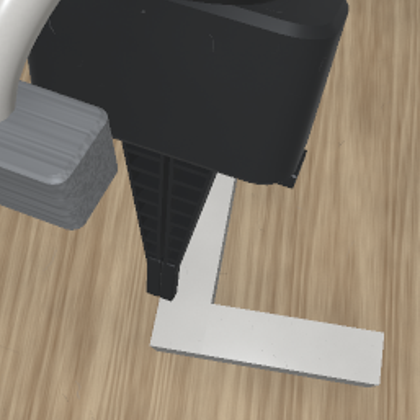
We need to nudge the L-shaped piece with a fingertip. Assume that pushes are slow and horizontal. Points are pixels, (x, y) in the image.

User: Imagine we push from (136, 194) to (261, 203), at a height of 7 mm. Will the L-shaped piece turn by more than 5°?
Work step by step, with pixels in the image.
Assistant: In the image, it goes mostly right.
The center of mass is at (238, 297).
The push's line passes above the center of mass.
Pushing right, above the center of mass, turns it clockwise.
Answer: Yes.
